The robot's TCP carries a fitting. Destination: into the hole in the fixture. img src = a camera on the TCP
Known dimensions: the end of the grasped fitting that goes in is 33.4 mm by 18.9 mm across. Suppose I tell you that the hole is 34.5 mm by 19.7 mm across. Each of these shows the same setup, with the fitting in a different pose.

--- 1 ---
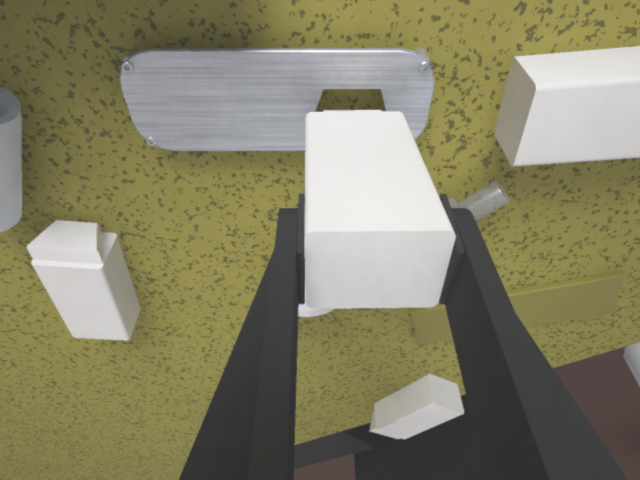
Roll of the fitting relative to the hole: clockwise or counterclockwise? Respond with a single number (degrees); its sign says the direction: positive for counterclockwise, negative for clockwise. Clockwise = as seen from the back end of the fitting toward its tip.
0

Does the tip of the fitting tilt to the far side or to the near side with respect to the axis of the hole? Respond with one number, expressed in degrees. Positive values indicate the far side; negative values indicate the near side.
7

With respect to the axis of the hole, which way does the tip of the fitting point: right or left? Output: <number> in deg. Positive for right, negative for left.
-2
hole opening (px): (350, 113)

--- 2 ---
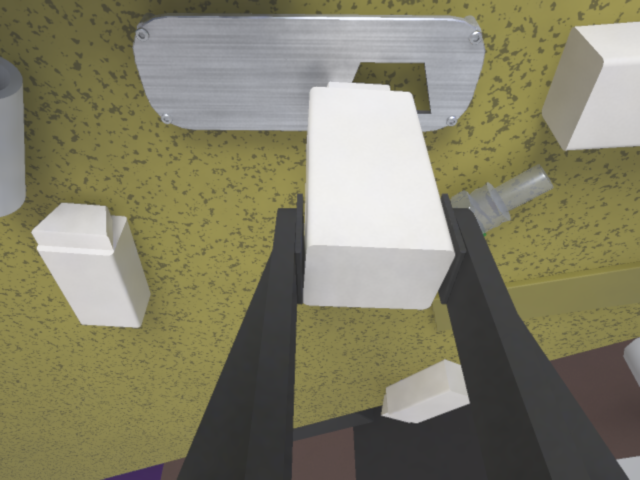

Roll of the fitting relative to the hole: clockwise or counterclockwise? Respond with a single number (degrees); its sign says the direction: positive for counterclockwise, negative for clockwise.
-3

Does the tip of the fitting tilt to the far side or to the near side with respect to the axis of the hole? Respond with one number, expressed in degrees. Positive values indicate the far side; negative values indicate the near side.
0

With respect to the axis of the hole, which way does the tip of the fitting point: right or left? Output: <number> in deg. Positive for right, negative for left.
0
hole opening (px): (388, 89)

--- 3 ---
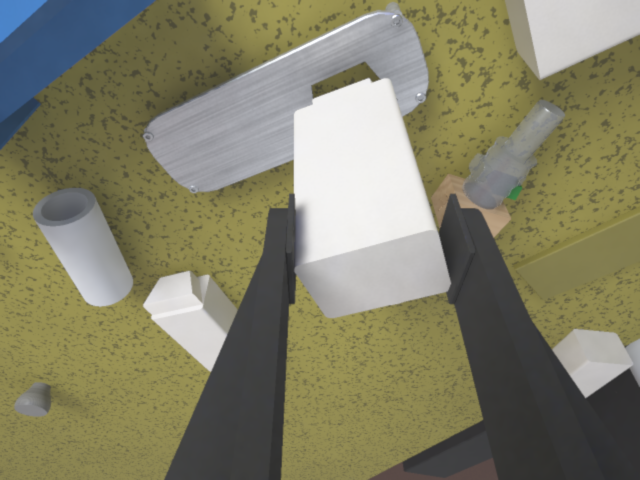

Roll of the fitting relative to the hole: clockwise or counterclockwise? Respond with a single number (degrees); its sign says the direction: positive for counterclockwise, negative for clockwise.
-4

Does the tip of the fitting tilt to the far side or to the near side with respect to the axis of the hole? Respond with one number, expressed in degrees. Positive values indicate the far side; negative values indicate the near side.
-2

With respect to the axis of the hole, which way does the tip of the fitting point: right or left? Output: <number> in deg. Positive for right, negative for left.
-2
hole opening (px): (347, 96)

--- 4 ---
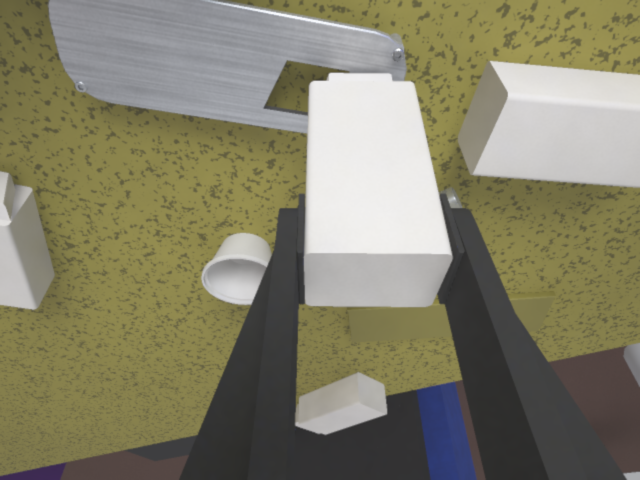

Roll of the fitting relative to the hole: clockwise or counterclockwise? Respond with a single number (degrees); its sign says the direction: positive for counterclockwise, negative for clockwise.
10

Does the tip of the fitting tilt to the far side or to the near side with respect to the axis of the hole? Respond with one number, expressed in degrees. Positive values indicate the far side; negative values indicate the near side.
-5

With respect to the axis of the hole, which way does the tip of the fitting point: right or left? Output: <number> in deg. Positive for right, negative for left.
1
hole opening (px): (313, 91)

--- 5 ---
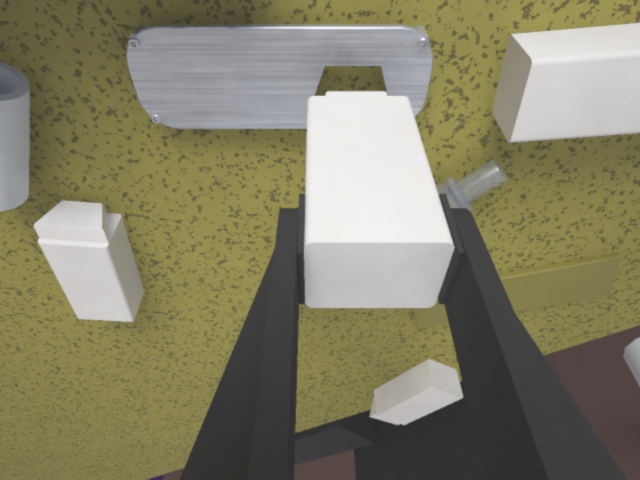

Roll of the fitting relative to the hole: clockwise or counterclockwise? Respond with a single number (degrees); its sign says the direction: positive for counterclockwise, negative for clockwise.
0

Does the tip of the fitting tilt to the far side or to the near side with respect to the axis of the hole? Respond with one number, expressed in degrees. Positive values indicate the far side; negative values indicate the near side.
0

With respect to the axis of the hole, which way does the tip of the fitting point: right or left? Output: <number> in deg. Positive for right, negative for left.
0
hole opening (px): (351, 90)

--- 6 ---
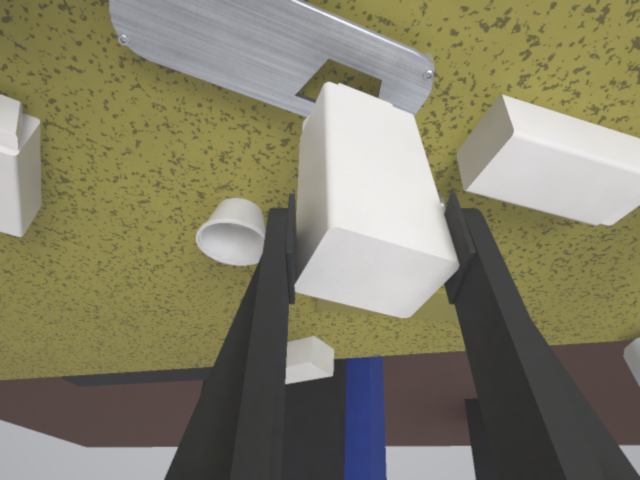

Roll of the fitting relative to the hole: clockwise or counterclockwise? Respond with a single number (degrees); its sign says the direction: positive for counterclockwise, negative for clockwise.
-1

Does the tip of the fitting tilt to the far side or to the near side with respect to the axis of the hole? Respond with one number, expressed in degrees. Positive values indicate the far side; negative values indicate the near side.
7

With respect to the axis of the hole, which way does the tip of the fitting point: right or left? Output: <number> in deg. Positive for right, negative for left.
-4
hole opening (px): (344, 90)

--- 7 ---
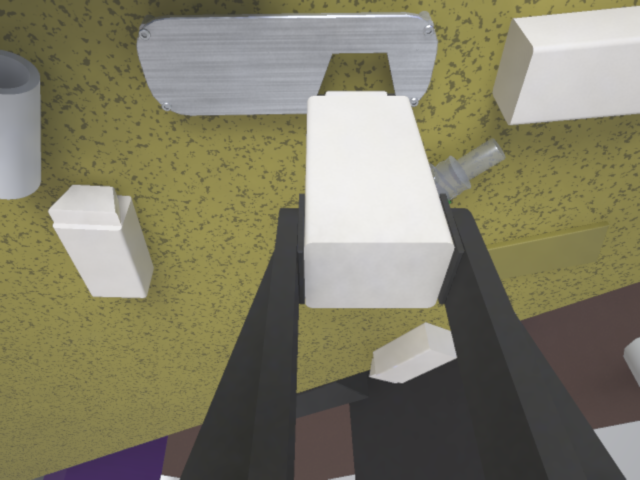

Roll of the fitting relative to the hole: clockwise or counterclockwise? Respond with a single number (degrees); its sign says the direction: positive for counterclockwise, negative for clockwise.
0

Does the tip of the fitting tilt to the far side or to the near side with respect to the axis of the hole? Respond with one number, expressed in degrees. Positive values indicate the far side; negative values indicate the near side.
5

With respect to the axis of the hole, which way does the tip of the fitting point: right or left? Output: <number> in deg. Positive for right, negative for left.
1
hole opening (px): (357, 76)
